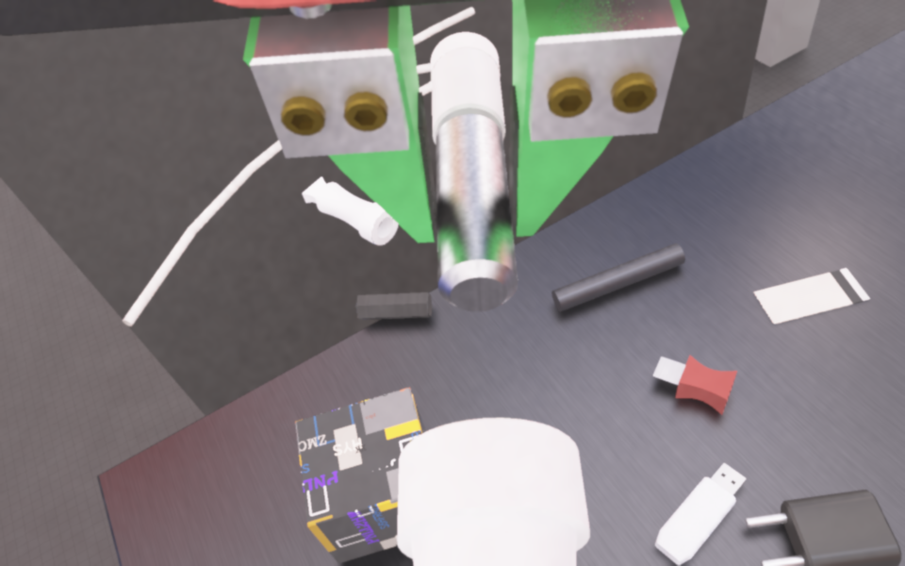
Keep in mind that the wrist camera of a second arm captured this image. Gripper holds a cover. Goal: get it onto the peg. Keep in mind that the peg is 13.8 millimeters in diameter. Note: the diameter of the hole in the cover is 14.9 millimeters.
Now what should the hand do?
It's lined up and straight, so guide it straight on.
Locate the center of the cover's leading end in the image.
(488, 458)
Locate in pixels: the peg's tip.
(478, 295)
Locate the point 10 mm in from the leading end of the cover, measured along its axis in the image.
(492, 528)
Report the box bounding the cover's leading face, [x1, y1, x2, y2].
[399, 417, 577, 493]
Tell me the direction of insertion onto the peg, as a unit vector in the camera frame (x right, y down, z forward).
[-0.03, -0.79, 0.61]
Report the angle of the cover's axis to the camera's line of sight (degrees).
65.7°
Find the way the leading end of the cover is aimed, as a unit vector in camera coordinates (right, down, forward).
[-0.03, -0.79, 0.61]
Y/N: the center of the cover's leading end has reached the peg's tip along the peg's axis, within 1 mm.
No
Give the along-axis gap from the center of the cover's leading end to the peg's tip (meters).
0.0298 m
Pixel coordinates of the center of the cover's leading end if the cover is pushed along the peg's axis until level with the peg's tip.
(478, 295)
